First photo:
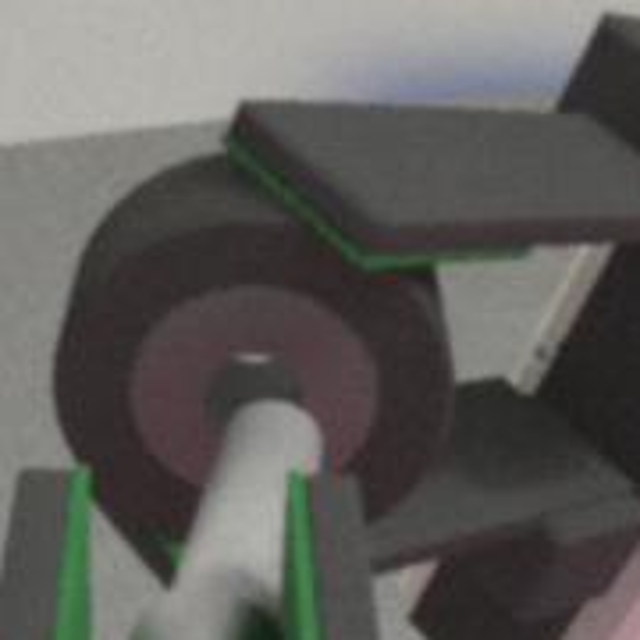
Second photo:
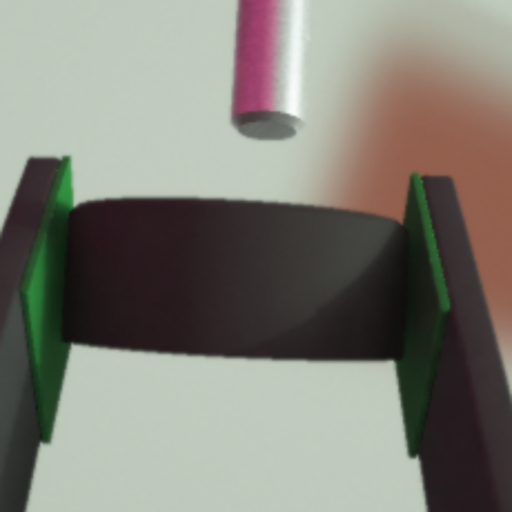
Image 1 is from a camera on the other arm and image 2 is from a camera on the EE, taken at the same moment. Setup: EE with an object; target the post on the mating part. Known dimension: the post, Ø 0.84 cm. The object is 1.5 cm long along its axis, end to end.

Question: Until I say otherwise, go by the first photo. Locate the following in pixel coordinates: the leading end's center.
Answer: (253, 398)

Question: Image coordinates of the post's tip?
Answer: (275, 438)

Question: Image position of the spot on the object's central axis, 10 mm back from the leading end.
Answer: (255, 344)

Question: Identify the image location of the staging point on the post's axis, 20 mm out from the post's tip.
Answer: (306, 335)

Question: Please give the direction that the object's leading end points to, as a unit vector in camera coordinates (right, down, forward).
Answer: [0.00, 0.57, -0.82]

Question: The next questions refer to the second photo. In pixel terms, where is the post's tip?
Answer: (267, 131)

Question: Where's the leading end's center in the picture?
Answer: (239, 217)

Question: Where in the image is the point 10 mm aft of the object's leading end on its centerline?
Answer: (234, 307)

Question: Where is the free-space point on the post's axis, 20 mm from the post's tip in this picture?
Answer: (260, 310)

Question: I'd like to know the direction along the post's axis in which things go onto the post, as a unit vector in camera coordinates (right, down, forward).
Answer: [0.02, -0.96, 0.26]

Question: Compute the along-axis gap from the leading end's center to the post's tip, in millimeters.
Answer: 9 mm

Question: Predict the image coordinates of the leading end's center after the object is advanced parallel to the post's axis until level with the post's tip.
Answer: (242, 138)

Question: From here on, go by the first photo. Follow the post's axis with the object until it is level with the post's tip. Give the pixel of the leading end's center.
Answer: (235, 449)

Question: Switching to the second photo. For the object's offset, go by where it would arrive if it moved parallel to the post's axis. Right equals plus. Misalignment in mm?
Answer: -3 mm

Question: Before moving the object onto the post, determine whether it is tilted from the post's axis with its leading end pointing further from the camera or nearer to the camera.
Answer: nearer

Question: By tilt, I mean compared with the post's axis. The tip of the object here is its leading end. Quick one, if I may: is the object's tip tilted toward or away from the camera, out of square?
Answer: Toward

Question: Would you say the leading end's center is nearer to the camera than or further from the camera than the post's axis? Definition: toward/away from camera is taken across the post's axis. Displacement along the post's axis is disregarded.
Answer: further

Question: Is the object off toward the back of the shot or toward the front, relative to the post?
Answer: Toward the back
